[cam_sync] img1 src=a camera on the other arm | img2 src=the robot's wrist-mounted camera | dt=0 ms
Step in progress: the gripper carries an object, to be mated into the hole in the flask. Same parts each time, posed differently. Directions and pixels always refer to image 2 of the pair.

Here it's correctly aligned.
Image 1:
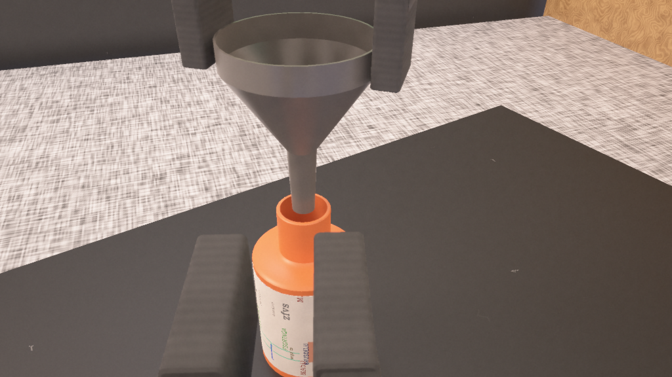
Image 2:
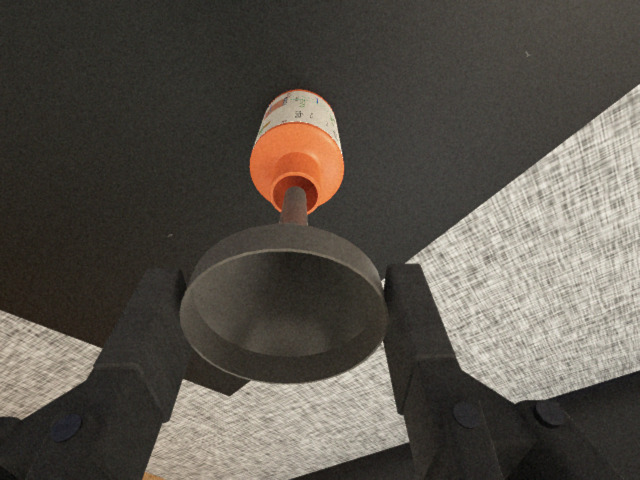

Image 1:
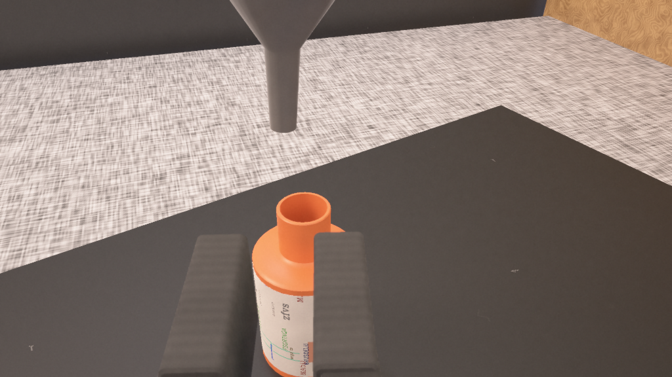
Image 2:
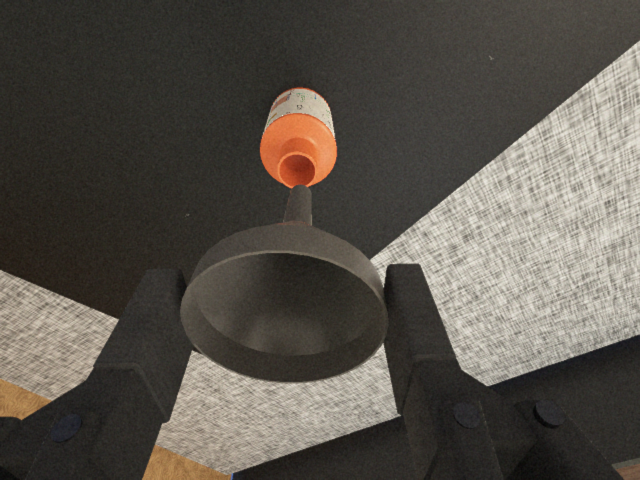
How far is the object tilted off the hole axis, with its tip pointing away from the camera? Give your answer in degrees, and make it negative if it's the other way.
-1

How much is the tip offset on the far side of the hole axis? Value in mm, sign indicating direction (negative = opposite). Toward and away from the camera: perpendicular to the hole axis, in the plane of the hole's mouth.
-10.2
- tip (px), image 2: (300, 193)
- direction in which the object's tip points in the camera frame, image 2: [0.00, -0.61, 0.80]

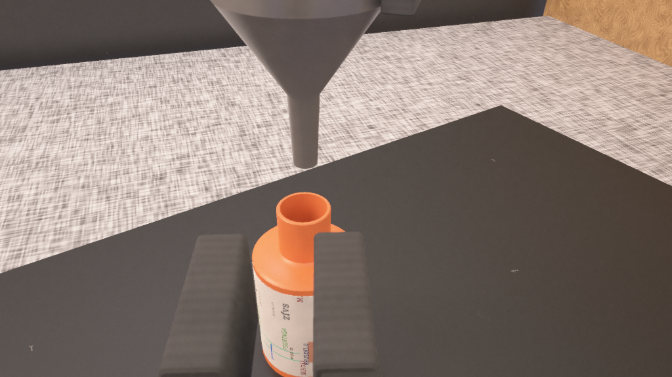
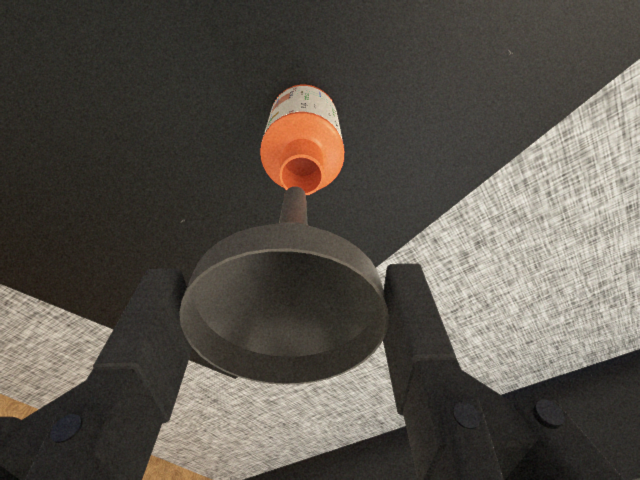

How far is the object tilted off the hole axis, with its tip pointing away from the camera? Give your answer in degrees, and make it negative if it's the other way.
0

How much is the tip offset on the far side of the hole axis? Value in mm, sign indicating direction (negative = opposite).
-2.5
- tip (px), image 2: (295, 195)
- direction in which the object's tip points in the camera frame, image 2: [-0.03, -0.59, 0.80]
